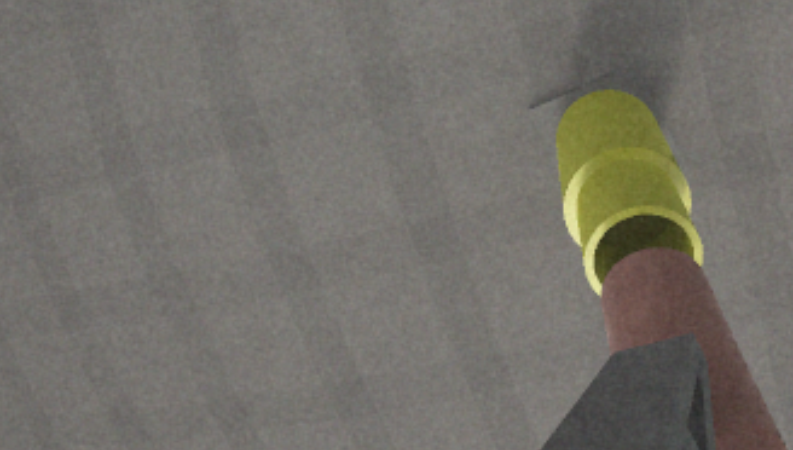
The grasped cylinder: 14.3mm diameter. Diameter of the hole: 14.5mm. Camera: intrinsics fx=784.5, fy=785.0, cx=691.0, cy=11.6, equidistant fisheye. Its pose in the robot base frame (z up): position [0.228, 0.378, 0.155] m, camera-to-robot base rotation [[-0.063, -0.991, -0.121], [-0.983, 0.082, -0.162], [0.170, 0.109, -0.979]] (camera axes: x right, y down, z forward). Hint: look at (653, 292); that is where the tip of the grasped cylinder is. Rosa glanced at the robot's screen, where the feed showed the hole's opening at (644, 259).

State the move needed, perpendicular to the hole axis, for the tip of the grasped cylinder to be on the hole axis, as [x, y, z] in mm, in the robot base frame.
[0.0, 0.0, 0.0]

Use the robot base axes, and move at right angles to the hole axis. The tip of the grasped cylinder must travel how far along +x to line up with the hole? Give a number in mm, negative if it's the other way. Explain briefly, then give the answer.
Move right ≈ 0.0 mm, along [0.19, -0.98, -0.01]
Move to the far side ≈ 0.0 mm, along [-0.98, -0.18, -0.07]
x: 0.0 × 0.19 + 0.0 × -0.98 = 0.0 mm
Answer: 0.0

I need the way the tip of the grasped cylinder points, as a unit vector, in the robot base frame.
[0.07, 0.03, -1.00]
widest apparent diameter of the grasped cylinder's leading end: 95 px
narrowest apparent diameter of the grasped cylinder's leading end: 80 px
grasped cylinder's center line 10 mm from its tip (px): (667, 332)
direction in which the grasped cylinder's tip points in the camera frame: [-0.20, -0.17, 0.96]
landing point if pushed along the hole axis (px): (643, 260)
